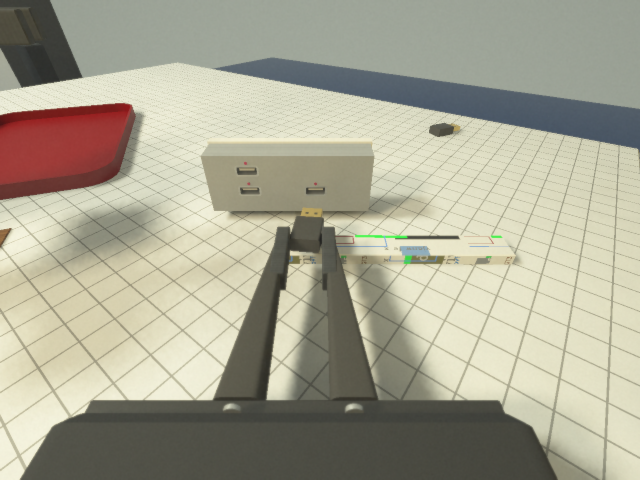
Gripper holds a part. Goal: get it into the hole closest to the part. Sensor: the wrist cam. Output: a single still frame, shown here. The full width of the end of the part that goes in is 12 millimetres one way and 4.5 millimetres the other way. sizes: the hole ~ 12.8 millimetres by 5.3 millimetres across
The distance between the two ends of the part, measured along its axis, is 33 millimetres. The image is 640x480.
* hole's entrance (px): [315, 190]
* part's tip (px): [312, 211]
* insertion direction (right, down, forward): [0.00, -0.62, 0.78]
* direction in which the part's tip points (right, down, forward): [0.11, -0.62, 0.78]
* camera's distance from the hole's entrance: 21.3 cm
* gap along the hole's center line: 24.1 mm
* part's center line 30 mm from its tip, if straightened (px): [311, 242]
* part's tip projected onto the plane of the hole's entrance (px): [313, 191]
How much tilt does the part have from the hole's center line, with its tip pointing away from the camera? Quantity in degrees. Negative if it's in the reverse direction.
-0.3
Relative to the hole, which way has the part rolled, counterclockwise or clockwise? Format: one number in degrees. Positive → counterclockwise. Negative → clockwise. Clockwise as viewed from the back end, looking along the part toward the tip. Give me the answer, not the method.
0.0
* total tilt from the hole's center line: 6.4°
